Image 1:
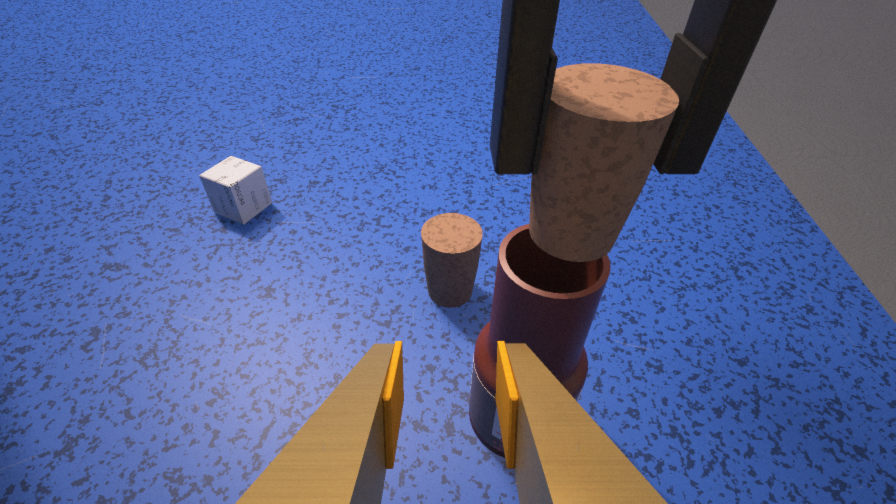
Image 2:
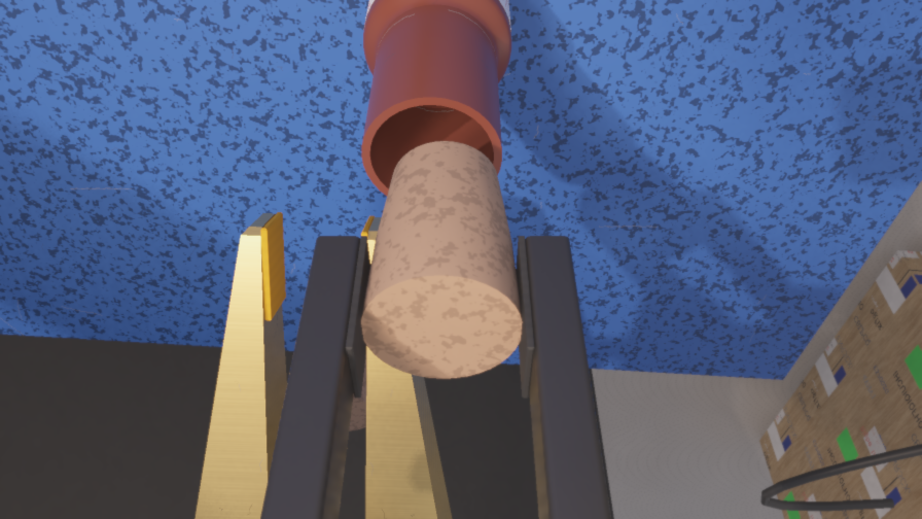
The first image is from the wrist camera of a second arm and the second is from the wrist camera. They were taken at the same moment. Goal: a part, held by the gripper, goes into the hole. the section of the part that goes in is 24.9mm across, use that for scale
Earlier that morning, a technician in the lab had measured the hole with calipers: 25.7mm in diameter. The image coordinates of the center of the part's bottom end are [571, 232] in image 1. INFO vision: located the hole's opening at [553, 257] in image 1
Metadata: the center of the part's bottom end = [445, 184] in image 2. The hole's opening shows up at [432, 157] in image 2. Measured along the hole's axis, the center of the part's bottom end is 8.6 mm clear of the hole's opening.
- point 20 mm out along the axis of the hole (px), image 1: [568, 195]
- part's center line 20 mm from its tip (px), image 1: [589, 164]
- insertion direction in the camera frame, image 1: [-0.02, 0.73, 0.68]
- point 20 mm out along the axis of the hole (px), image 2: [428, 223]
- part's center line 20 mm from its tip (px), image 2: [443, 255]
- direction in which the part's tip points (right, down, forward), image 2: [0.00, -0.71, 0.70]
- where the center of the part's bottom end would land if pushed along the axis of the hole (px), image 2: [446, 157]
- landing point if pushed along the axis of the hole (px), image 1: [564, 257]
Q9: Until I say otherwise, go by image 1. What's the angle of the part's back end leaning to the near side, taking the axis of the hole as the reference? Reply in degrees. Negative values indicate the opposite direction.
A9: 0
